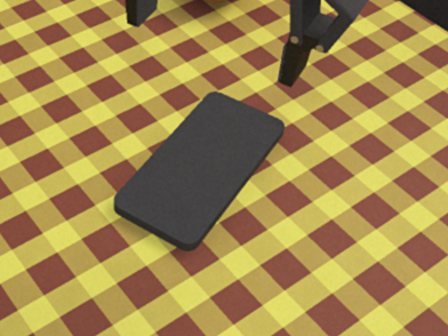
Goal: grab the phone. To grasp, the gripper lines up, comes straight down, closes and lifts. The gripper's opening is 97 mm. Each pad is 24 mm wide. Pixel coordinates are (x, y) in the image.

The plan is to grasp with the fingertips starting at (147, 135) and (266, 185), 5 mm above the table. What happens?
It's held firmly, and lifts cleanly.
